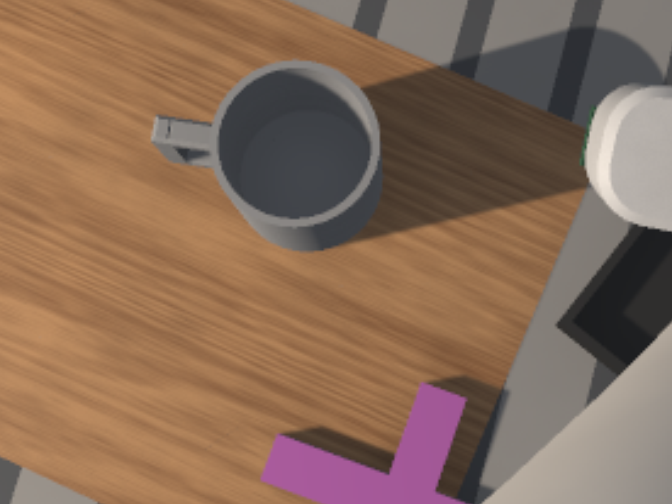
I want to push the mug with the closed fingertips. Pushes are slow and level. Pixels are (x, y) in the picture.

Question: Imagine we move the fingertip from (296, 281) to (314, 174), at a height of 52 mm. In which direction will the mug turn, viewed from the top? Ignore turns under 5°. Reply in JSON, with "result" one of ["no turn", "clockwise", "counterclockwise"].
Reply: {"result": "counterclockwise"}
